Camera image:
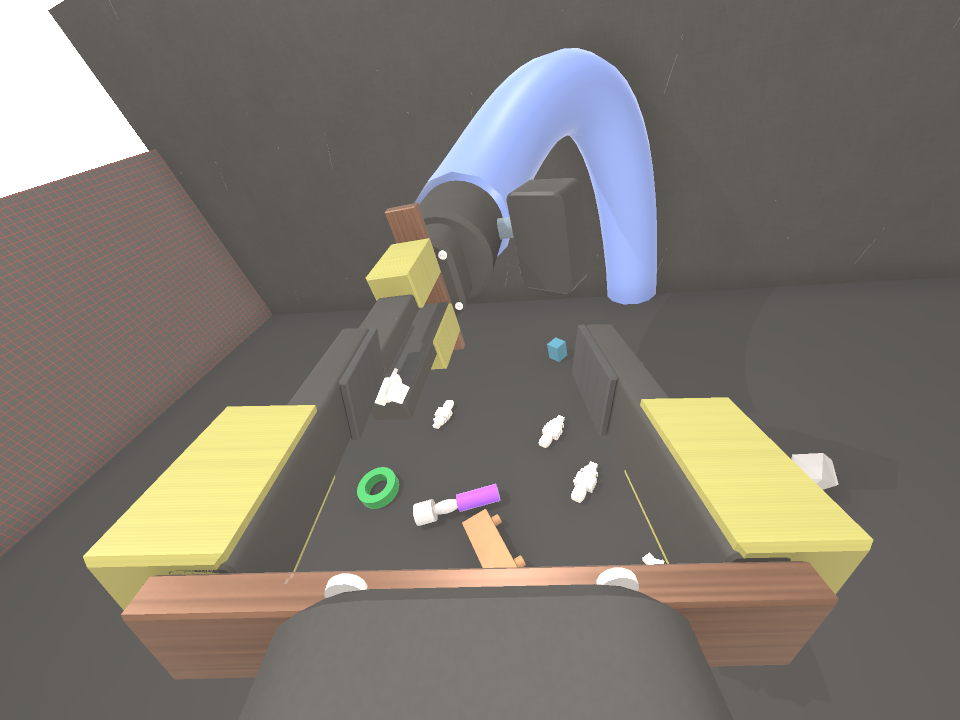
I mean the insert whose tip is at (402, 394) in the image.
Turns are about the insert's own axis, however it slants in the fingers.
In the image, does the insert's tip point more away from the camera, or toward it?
Toward
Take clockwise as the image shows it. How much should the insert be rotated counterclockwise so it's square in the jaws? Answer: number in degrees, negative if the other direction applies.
-31
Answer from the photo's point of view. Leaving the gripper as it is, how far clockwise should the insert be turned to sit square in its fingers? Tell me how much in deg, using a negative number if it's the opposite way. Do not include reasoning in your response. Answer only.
31
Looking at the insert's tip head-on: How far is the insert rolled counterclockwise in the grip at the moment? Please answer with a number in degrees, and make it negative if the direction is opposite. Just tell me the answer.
31
